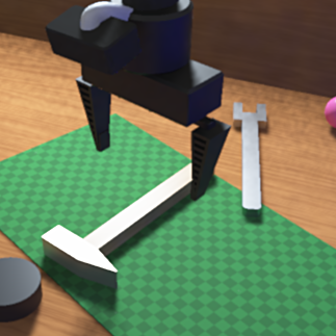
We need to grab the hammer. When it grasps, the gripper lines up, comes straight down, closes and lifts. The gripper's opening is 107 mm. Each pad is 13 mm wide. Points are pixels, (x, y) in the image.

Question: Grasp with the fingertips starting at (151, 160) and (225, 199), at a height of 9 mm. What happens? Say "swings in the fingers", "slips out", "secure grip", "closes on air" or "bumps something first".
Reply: swings in the fingers
